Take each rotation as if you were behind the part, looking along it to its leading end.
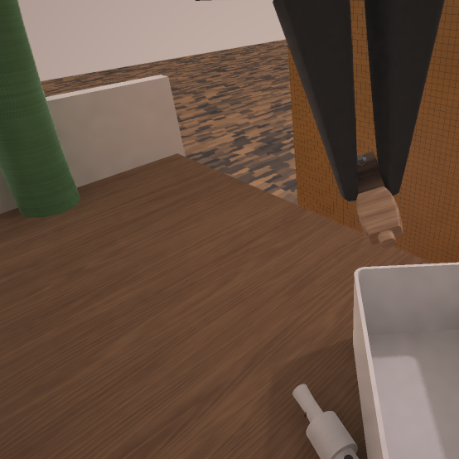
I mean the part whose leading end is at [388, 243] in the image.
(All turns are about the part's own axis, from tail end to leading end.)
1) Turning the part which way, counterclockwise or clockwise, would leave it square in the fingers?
counterclockwise
